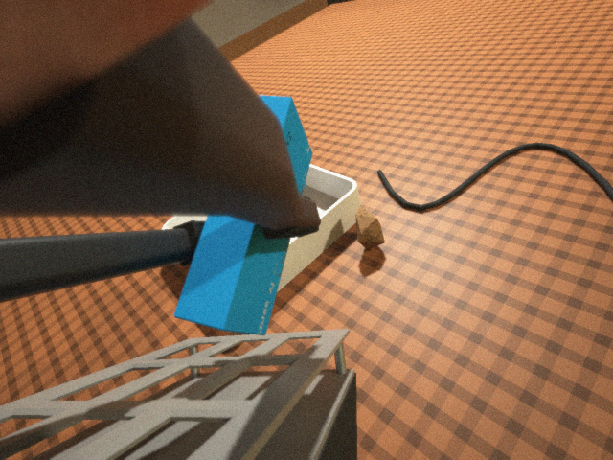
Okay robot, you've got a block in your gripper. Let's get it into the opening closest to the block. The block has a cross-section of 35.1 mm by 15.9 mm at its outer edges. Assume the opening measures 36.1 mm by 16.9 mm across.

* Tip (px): [225, 327]
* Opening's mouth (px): [250, 375]
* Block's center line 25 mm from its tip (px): [246, 253]
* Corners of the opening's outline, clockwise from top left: [193, 397], [250, 360], [293, 359], [250, 396]
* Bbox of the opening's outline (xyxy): [193, 359, 293, 397]
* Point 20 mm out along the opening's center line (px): [244, 311]
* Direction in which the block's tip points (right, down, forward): [-0.24, 0.93, -0.28]
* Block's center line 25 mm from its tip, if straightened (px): [219, 250]
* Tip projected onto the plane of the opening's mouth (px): [228, 377]

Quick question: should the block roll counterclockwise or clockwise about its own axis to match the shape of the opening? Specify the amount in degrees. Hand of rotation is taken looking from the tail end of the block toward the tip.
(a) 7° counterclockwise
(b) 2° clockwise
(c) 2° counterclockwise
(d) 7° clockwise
b

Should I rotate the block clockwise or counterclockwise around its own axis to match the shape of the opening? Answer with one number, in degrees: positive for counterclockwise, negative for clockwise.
-2

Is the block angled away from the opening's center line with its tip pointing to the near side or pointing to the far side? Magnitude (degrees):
5° to the near side

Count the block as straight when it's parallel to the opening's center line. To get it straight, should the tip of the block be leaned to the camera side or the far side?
Lean it 5° to the far side.

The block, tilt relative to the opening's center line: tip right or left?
Left

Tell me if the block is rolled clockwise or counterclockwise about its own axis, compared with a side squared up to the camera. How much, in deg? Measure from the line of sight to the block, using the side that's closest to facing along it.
25° clockwise

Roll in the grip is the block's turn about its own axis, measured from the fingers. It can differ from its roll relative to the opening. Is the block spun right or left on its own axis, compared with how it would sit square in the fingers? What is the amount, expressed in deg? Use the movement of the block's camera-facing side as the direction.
11° right
